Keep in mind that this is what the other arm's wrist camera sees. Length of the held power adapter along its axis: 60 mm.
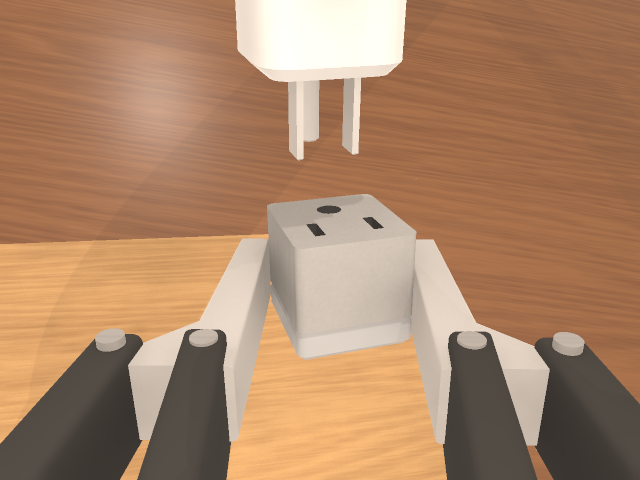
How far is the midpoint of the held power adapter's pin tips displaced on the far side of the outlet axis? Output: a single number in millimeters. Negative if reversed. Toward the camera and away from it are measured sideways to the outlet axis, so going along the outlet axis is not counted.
13.8
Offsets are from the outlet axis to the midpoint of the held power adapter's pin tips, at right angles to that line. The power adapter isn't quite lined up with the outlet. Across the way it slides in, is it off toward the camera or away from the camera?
away
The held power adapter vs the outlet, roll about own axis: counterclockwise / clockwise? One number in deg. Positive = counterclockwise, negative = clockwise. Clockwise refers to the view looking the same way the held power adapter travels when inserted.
2
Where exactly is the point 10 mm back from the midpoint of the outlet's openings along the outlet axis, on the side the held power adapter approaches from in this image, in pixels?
[337, 173]
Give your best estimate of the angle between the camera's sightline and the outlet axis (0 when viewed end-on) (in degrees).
70
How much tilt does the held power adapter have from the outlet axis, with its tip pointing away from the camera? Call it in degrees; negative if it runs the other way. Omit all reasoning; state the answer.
4
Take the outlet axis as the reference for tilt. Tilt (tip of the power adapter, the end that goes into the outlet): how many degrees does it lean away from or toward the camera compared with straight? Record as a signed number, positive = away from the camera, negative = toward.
4°
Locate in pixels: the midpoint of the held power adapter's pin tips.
[316, 146]
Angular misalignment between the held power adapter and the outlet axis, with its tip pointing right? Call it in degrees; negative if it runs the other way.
-1
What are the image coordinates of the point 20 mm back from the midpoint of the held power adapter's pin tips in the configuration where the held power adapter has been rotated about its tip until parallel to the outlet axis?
[315, 56]
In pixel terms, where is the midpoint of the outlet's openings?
[337, 218]
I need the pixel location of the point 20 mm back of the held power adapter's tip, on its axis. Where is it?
[317, 57]
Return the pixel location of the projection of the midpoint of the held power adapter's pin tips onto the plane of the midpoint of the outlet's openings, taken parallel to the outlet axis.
[317, 198]
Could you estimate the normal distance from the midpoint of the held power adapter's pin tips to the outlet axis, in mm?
14.5
